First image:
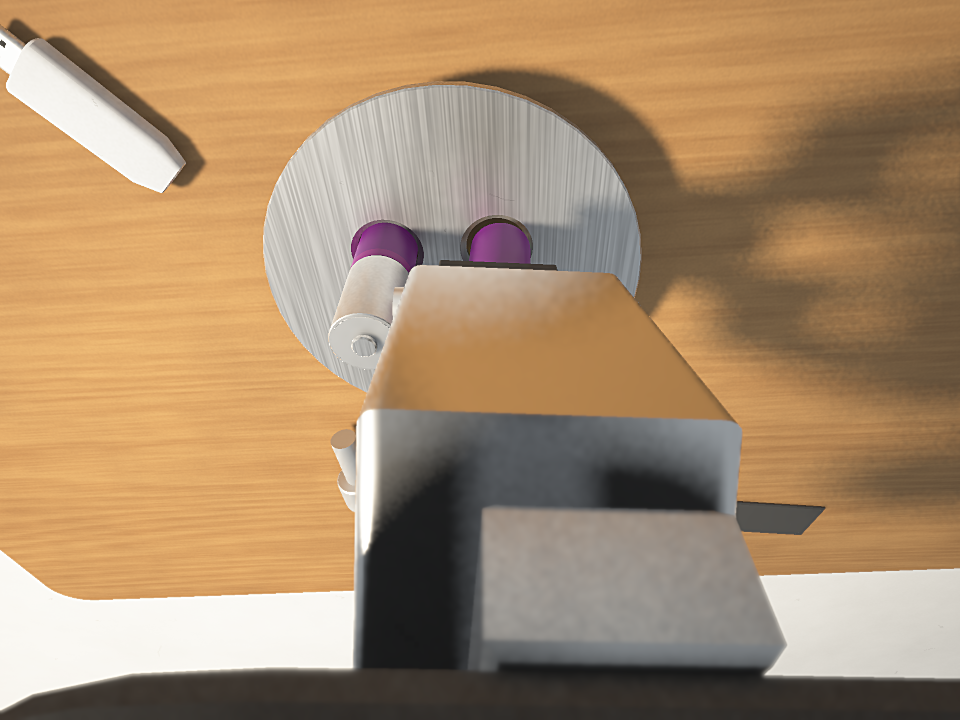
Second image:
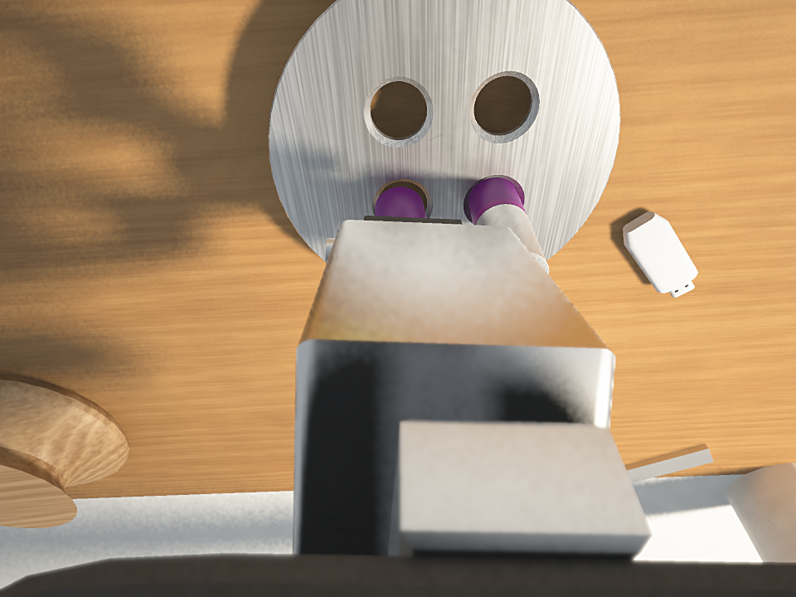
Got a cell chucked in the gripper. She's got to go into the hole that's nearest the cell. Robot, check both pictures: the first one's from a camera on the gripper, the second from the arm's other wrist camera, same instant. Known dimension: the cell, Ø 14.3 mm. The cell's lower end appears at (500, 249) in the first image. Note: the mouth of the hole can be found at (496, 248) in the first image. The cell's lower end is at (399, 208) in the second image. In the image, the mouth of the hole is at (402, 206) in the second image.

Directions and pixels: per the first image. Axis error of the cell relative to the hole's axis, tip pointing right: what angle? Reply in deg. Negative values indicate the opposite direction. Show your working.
Tip at (500, 249)
10 mm back along its center line: (499, 271)
If it were straight, that would be at (502, 271)
The difference has a component of 2.9 px left
At about 4.39 px/mm, that's 2.9 / 4.39 = 0.7 mm
Its rear end leans asin(0.7 / 10) = 4° that way, so its tip points right
So: 4

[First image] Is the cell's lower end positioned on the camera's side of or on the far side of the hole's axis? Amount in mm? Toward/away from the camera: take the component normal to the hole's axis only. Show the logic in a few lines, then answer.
The first image: tip at (500, 249), hole at (496, 248)
The second image: tip at (399, 208), hole at (402, 206)
Let g be the gap along the axis, d the offset away from the first image's camera, and s the offset to the right in the first image
s ≈ 1.0 mm
In the first image it looks 0.2 mm out along the axis: 0.49 g + 0.87 d - 0.01 s = 0.2
In the second image it looks 0.5 mm out along the axis: 0.49 g - 0.87 d + 0.04 s = 0.5
Solving: g = 0.7 mm, d = -0.1 mm
So: 0.1 mm to the camera's side

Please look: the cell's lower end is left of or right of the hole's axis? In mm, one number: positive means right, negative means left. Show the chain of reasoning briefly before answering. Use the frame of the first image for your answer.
Tip at (500, 249), hole at (496, 248)
Gap along the axis ≈ 0.6 mm
Pushed straight in, it lands at (500, 247)
Its miss has a component of 4.1 px right
Scale that way ≈ 4.12 px/mm
Offset = 4.1 / 4.12 = 1.0 mm
So: 1.0
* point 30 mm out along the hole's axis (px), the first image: (500, 323)
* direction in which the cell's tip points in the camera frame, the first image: [0.06, -0.66, 0.75]
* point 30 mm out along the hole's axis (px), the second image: (403, 269)
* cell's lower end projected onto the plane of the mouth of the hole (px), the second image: (399, 207)

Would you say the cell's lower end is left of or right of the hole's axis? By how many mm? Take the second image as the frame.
1.0 mm left

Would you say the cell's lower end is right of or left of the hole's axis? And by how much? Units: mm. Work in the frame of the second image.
1.0 mm left
